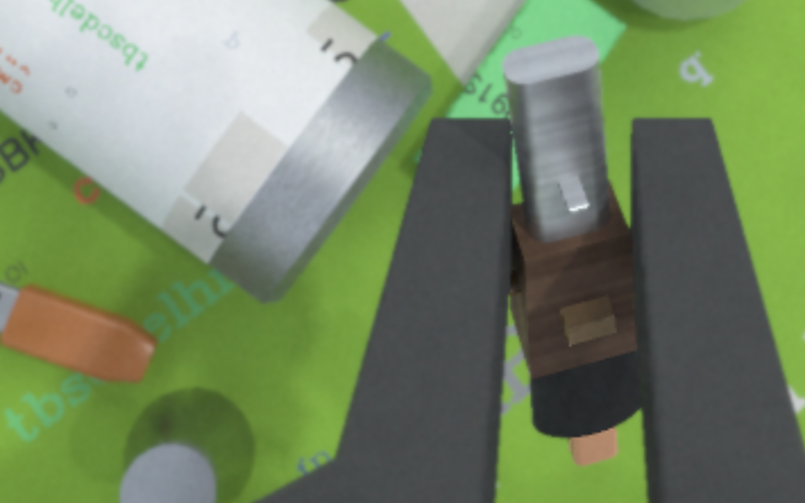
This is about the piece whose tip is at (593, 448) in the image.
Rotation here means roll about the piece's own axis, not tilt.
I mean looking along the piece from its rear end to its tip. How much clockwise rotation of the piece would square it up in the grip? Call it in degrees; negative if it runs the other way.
15

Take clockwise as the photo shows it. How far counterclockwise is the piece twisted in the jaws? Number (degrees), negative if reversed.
15

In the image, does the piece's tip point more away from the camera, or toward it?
away
